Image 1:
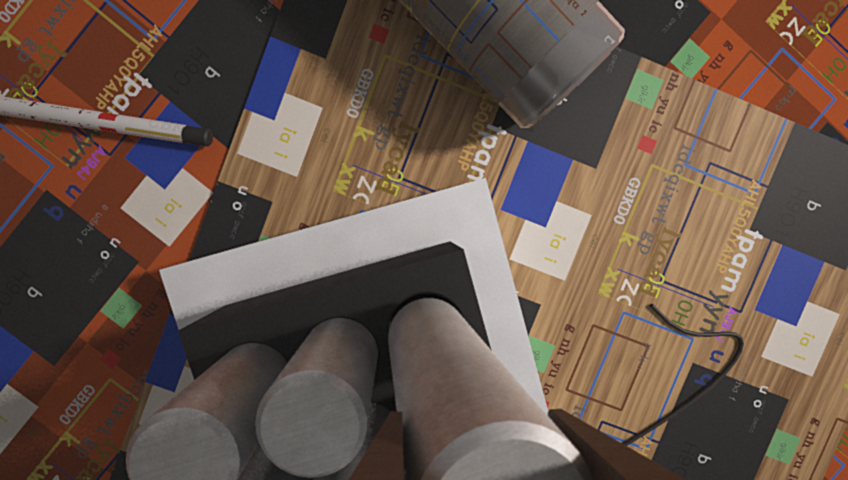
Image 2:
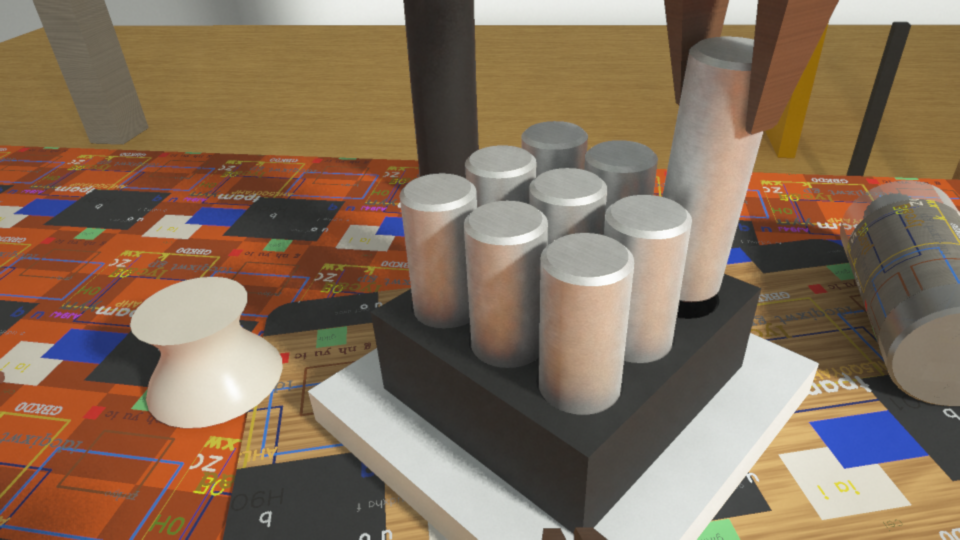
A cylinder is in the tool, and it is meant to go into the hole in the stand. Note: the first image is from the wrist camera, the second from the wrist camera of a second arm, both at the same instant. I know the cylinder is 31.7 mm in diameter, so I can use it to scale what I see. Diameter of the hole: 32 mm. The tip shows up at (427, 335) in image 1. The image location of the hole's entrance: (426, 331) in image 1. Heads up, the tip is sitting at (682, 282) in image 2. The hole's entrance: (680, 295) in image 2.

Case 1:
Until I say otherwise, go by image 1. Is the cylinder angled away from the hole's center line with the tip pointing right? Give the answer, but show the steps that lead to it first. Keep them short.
Tip at (427, 335)
50 mm back along its center line: (449, 385)
If it were straight, that would be at (438, 386)
The difference has a component of 10.8 px right
At about 3.46 px/mm, that's 10.8 / 3.46 = 3.1 mm
Its rear end leans asin(3.1 / 50) = 4° that way, so its tip points left
Answer: No
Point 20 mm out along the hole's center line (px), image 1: (429, 345)
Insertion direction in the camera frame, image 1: [-0.04, -0.06, 1.00]
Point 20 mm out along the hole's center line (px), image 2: (686, 259)
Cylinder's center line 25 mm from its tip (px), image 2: (693, 236)
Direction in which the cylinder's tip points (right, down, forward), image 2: [0.01, 0.80, 0.61]
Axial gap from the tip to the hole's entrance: 7.6 mm
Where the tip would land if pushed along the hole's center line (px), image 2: (680, 295)
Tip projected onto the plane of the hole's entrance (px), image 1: (426, 330)

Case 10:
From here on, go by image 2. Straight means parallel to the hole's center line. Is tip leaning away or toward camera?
away

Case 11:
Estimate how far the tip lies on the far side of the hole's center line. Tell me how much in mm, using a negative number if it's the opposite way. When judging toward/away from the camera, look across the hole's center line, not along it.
0.2
